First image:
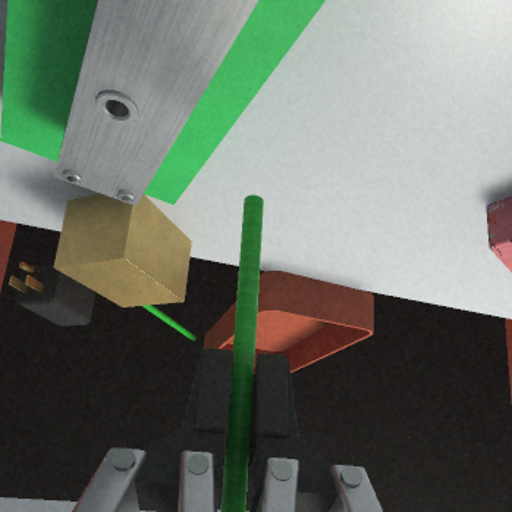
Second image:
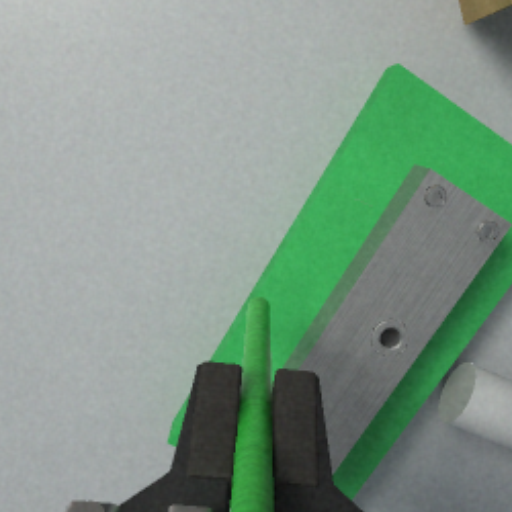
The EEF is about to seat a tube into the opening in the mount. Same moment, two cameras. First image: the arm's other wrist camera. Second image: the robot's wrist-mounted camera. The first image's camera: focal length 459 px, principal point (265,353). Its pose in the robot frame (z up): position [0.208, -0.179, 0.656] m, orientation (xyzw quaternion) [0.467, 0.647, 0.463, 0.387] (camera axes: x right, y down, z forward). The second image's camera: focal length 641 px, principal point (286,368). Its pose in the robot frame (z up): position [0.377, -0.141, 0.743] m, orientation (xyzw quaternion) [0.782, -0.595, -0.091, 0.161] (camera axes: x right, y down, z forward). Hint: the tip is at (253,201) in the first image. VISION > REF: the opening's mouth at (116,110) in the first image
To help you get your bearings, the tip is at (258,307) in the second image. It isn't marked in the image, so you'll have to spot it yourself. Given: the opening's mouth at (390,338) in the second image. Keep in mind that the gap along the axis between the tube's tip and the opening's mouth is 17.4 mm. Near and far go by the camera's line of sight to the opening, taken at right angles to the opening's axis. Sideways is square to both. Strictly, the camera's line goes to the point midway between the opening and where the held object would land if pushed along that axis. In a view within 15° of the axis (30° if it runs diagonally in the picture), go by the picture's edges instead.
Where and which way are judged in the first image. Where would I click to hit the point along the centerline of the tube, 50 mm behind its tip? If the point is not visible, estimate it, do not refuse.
(243,354)

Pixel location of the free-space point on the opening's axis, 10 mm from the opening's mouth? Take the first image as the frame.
(111,139)

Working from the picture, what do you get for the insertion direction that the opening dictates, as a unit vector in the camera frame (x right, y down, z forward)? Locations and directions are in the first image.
[0.07, -0.96, 0.27]

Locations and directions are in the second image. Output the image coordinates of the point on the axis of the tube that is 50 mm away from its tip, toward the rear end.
(256,384)

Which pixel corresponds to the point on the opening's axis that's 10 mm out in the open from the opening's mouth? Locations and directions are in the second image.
(397,349)

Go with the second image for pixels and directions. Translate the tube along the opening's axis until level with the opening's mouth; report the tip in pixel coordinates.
(258,291)

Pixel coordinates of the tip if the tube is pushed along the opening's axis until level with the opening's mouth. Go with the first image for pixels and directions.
(258,154)

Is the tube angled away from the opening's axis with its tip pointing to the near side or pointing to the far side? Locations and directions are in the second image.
Near side

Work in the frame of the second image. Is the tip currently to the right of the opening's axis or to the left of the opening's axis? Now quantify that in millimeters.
Left, 33 mm

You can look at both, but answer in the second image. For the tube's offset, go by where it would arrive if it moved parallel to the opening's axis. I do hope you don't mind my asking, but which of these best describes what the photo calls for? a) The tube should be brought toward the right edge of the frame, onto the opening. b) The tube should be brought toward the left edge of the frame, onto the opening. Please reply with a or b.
a

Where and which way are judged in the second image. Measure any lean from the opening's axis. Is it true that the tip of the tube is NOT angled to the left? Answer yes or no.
yes

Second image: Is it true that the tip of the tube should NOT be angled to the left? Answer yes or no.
no

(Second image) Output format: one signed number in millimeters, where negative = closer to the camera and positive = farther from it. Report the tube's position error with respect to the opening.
-29

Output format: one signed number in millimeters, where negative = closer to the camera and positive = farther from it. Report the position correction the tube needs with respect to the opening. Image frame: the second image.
29

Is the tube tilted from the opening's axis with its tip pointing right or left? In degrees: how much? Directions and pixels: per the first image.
Left, 0.5 deg
